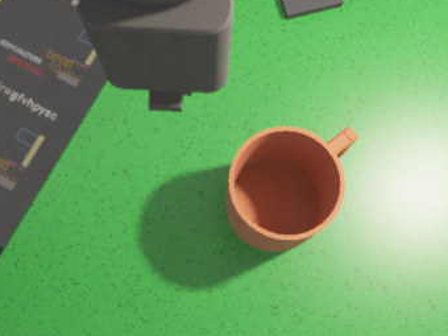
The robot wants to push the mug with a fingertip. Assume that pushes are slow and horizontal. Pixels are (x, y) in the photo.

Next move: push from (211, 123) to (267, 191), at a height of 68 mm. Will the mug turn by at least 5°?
Yes.
